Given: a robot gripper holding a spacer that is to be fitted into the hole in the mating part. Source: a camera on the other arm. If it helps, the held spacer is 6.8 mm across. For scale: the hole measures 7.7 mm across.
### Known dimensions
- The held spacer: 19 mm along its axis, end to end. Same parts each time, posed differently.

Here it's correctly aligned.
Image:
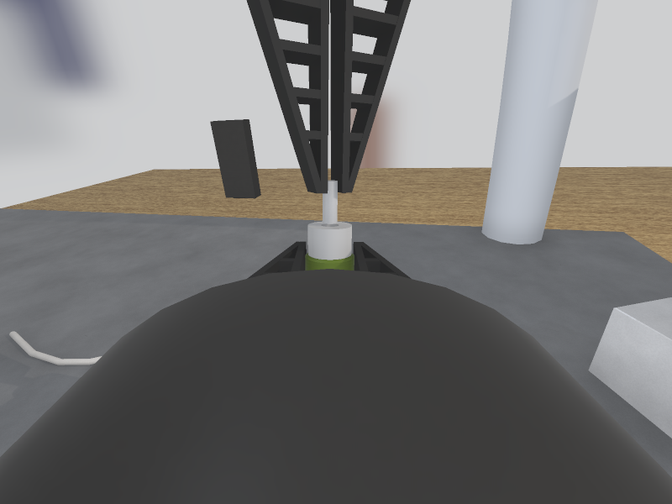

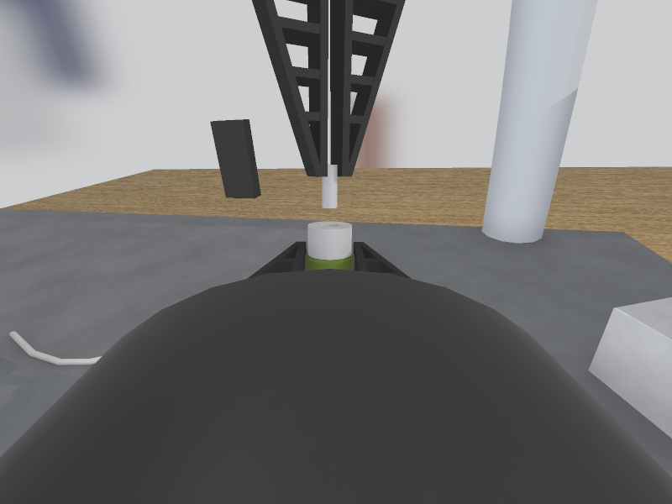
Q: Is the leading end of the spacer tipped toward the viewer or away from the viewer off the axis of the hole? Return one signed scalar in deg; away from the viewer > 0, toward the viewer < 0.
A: 0

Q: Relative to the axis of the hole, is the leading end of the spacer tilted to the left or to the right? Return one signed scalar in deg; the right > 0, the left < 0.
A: 0
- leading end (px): (329, 207)

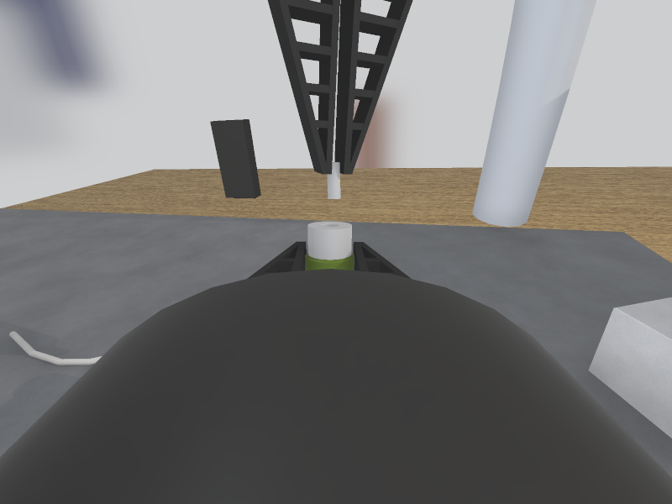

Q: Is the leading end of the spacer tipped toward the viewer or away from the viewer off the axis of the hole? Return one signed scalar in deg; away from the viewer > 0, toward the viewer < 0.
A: -5

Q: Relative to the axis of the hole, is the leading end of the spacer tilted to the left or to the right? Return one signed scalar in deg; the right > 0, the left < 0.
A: 2
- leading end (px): (334, 199)

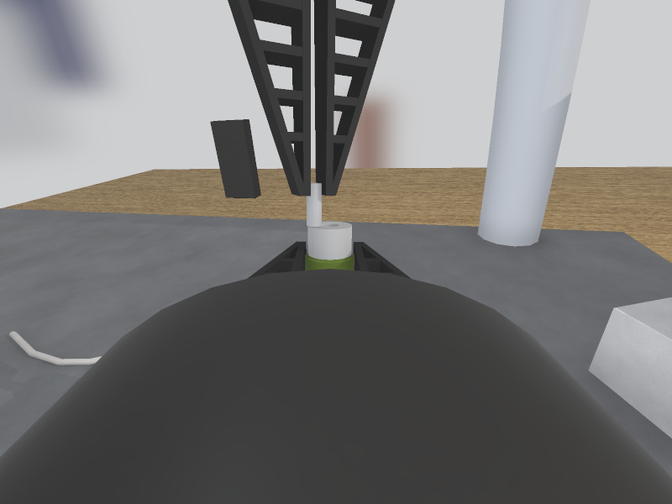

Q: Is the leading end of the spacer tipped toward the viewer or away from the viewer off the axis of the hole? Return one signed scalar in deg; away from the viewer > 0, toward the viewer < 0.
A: -1

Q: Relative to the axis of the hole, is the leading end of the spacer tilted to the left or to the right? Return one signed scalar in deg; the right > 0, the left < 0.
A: 0
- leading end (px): (314, 225)

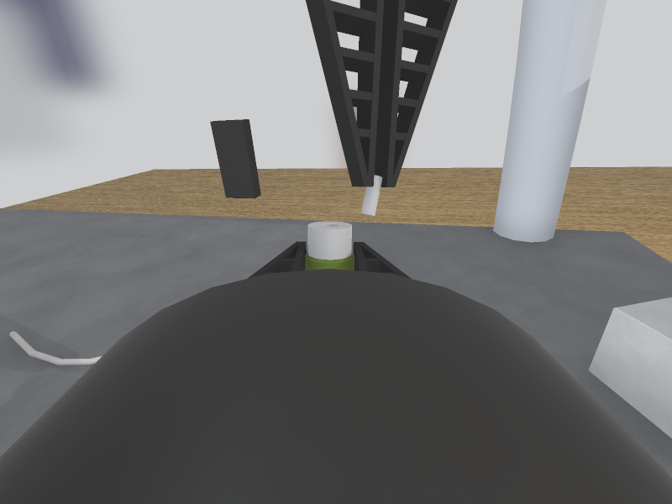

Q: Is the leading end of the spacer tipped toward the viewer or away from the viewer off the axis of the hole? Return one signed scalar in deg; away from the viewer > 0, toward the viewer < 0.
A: -12

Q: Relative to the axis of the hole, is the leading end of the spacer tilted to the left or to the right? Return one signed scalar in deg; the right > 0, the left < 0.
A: -10
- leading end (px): (367, 214)

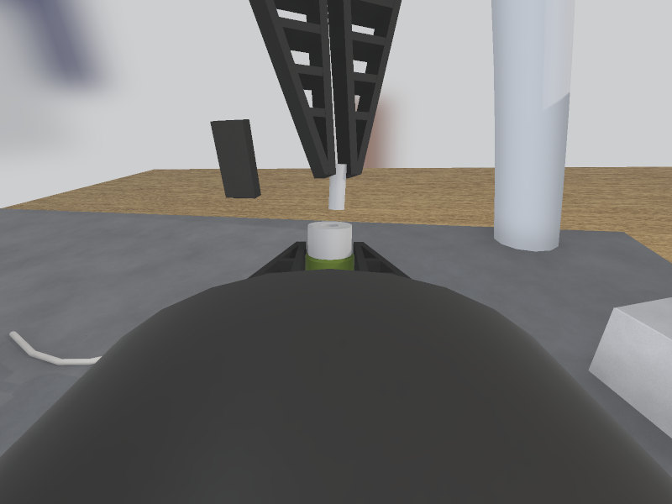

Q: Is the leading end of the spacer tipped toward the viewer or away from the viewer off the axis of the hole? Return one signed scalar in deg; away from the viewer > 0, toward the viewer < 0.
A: 1

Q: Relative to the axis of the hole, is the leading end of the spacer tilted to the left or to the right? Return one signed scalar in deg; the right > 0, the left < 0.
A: -2
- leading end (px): (336, 208)

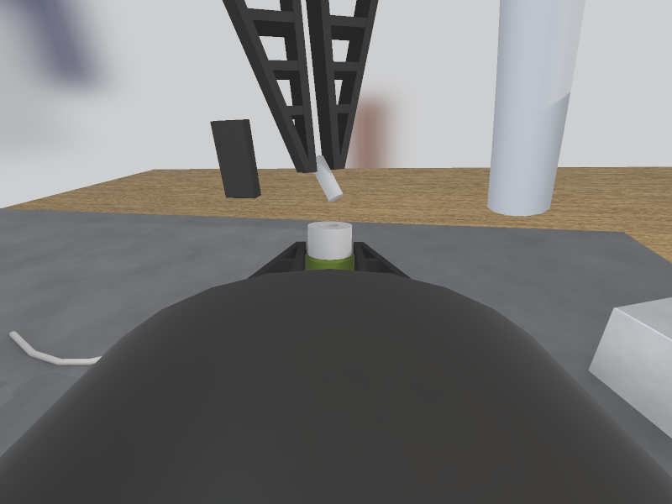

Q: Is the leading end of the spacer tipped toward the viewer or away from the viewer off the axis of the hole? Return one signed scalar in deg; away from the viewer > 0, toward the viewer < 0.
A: -17

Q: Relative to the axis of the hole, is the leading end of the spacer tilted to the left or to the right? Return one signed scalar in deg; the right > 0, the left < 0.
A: 28
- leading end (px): (336, 198)

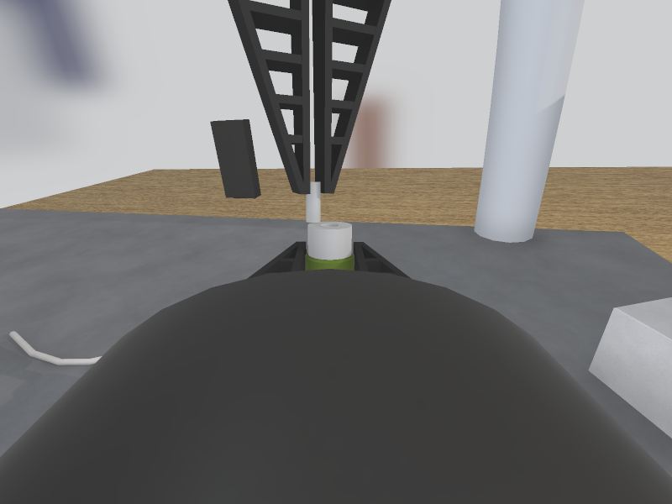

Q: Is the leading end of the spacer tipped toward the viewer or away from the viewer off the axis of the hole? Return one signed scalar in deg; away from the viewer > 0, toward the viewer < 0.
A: -3

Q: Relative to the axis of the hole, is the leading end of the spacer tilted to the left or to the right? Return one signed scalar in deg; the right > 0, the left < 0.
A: -1
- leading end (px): (313, 221)
